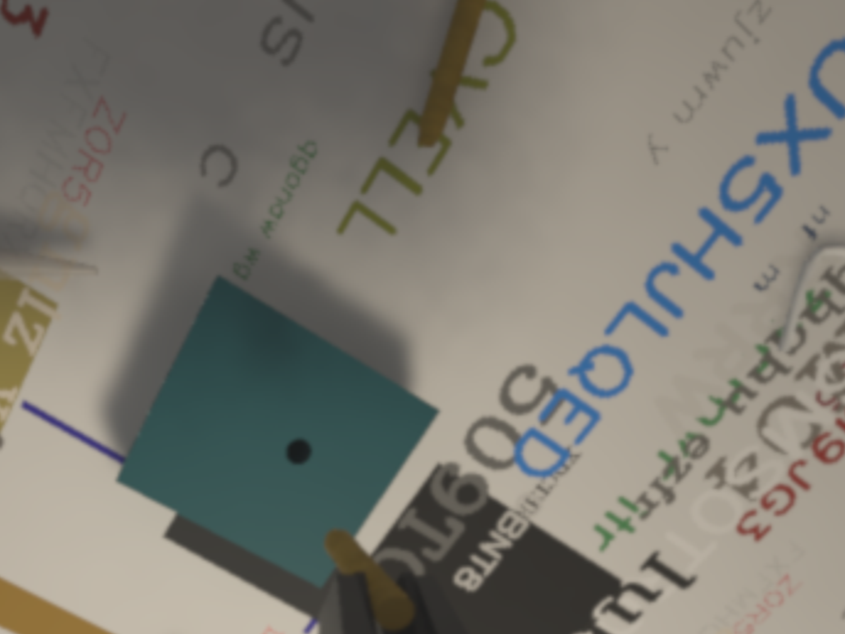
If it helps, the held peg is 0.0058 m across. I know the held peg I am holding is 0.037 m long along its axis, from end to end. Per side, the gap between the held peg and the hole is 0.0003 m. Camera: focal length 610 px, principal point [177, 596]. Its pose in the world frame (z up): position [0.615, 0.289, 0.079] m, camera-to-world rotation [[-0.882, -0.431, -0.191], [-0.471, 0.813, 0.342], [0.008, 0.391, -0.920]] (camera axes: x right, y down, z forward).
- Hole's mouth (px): [298, 451]
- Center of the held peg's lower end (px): [334, 537]
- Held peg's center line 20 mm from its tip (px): [362, 572]
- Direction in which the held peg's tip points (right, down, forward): [-0.01, -0.39, 0.92]
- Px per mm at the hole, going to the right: 4.1

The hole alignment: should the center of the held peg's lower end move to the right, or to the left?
Left

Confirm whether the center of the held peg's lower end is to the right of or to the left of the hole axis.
Right

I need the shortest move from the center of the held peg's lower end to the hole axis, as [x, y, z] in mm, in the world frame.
[7.8, -9.6, 0.0]

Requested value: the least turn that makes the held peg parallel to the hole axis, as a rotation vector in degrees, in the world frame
[0, 0, 0]

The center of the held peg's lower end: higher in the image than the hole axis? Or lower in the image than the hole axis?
Lower

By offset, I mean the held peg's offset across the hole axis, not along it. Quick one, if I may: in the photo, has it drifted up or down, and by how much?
Down, 12.1 mm

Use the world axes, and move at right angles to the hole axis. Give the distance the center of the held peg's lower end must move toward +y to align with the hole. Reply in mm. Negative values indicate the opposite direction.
-9.6
